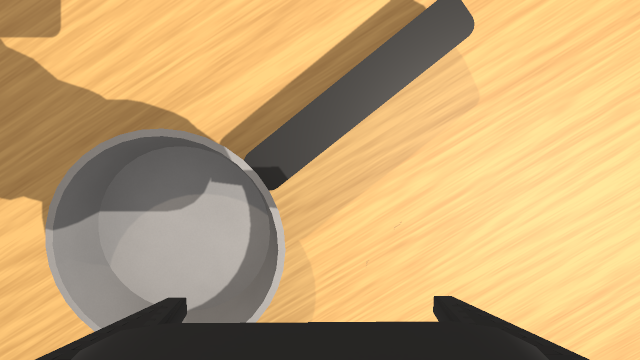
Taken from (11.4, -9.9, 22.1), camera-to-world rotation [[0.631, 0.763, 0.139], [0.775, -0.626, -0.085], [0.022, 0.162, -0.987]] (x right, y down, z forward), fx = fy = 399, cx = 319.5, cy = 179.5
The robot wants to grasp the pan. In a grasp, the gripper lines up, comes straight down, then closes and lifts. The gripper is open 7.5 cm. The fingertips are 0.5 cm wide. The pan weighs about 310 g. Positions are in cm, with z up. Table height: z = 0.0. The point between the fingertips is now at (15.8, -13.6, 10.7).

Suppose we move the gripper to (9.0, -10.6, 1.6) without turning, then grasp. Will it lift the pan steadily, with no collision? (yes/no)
no
